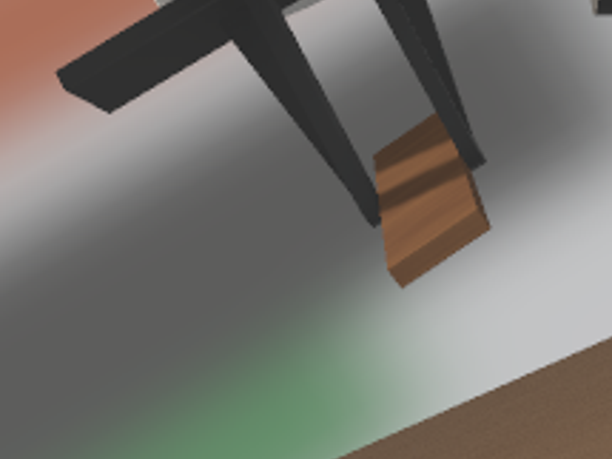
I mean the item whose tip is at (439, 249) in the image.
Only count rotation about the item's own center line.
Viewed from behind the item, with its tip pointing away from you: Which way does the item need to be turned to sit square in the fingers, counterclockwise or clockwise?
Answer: Counterclockwise
